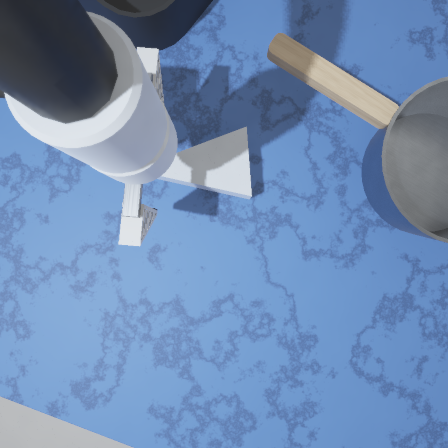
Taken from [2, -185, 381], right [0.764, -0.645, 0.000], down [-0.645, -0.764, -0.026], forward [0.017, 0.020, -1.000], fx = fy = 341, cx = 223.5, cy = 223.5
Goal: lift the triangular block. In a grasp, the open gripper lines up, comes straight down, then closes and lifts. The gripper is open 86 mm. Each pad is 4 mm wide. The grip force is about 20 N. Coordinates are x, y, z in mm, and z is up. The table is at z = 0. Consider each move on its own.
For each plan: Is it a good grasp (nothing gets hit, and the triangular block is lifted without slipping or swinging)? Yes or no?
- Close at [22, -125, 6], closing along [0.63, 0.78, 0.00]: Yes
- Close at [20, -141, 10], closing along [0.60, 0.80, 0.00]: No
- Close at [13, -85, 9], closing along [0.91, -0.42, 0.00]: No
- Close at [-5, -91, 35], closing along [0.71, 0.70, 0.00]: No
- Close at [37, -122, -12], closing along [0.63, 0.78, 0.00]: No
